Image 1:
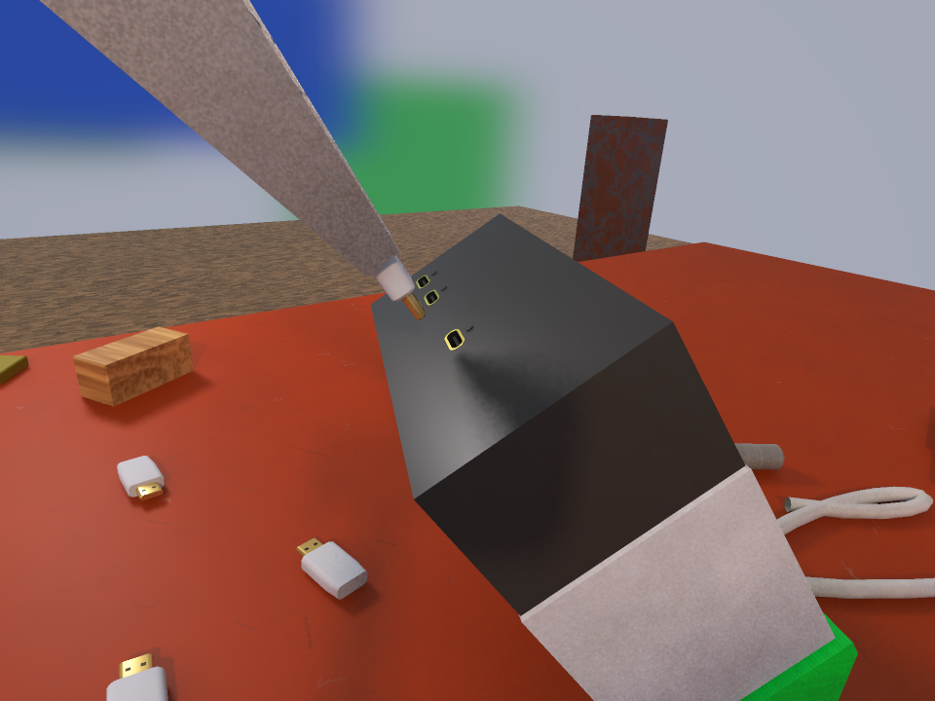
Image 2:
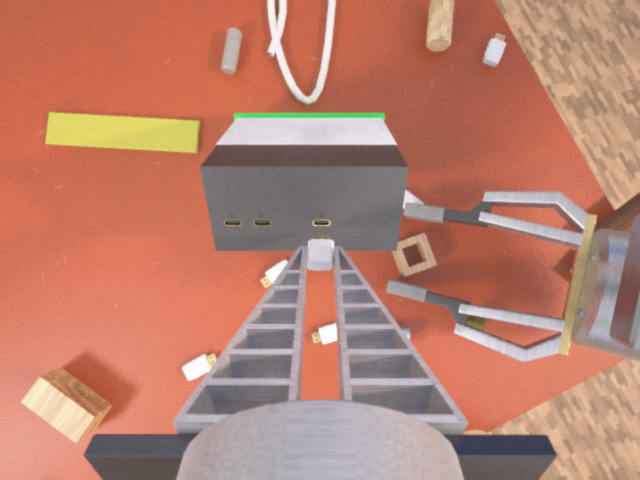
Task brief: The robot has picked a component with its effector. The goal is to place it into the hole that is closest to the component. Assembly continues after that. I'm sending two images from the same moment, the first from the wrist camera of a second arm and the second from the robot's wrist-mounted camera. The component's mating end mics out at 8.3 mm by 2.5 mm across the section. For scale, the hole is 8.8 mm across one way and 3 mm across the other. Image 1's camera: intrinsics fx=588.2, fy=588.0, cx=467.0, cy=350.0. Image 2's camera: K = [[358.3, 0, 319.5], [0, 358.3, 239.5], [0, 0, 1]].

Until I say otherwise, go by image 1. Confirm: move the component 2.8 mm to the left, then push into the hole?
No. That move goes the wrong way. Swing the component's tail end 2° toward the viewer, pivoting on its tip. Move the component 2.8 mm to the right. Then guide it straight in.
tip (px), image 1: [420, 313]
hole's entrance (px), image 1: [454, 339]
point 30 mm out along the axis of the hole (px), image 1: [378, 234]
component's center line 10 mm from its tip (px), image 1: [394, 278]
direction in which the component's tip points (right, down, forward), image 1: [0.53, 0.75, 0.40]
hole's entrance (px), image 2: [321, 222]
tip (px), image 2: [321, 236]
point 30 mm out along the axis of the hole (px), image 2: [321, 253]
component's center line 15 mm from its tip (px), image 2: [320, 252]
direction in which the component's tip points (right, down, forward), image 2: [0.04, -0.53, 0.85]
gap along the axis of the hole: 10.1 mm
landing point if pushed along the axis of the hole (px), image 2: [321, 227]
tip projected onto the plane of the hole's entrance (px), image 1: [444, 346]
